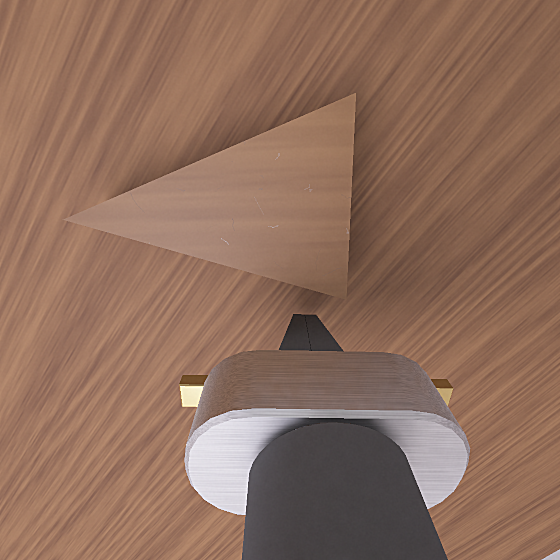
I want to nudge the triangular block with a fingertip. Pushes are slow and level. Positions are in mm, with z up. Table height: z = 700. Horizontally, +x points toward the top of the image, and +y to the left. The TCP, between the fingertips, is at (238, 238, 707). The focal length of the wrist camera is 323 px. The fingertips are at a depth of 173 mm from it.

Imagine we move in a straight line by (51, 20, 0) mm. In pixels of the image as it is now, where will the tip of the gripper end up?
(265, 223)

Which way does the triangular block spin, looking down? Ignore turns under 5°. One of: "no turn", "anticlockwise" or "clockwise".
anticlockwise

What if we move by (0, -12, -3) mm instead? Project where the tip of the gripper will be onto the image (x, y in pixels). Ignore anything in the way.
(325, 314)

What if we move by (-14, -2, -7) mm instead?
(306, 334)

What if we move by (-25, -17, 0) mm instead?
(333, 355)
